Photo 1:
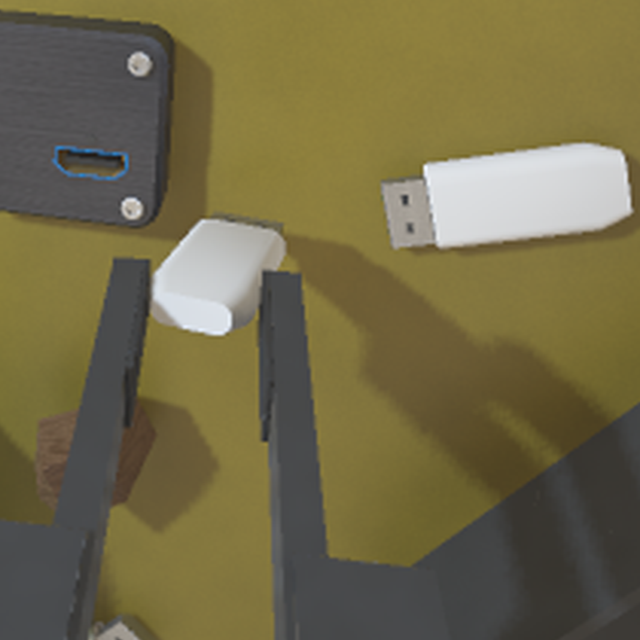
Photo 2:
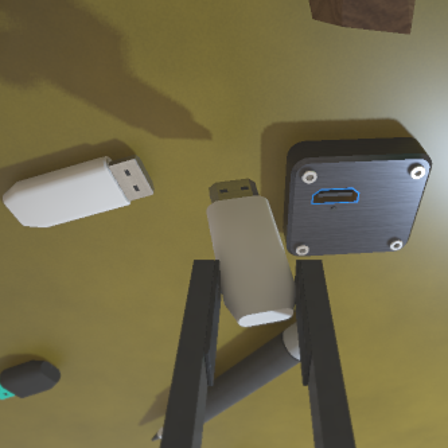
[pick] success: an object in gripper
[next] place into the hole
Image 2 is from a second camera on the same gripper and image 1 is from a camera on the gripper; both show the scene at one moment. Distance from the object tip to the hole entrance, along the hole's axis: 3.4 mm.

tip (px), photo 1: (248,227)
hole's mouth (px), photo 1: (90,163)
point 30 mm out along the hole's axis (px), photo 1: (52,227)
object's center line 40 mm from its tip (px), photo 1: (199,300)
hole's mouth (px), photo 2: (335,196)
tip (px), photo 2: (231,185)
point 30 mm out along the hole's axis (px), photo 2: (359,261)
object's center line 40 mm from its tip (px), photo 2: (261,296)
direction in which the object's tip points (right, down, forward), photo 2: [-0.21, -0.74, 0.64]
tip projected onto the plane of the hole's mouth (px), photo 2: (231,179)
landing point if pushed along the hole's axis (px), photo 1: (249,220)
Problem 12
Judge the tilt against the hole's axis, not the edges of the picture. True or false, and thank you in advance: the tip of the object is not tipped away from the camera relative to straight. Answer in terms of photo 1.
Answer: False
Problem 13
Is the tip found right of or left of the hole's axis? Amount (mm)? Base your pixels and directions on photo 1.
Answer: right, 34.4 mm
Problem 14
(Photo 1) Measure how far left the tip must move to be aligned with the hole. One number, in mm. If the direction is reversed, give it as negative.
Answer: 34.4
